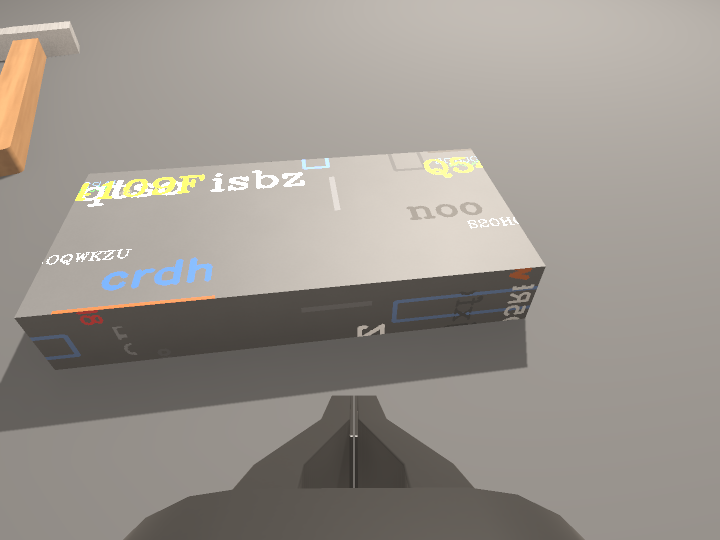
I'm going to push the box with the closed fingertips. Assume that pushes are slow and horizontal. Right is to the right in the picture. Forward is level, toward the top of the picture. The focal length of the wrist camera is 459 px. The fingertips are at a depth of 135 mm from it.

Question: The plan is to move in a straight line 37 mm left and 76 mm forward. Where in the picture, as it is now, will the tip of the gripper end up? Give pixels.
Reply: (266, 255)

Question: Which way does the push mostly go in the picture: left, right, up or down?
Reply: up

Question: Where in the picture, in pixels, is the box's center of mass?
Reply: (295, 242)

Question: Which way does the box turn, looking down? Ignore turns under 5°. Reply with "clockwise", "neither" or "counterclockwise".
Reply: clockwise
